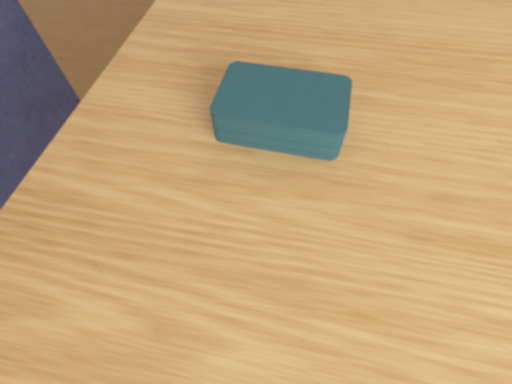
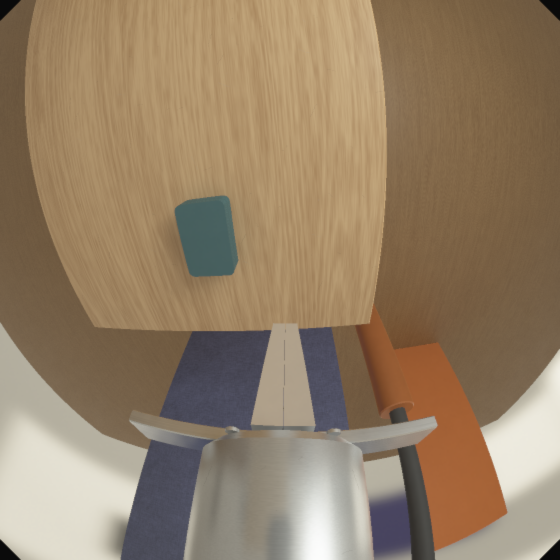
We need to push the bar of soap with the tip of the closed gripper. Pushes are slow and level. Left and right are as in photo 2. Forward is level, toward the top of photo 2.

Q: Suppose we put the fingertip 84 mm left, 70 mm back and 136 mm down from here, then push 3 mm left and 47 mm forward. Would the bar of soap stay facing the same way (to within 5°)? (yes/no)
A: yes
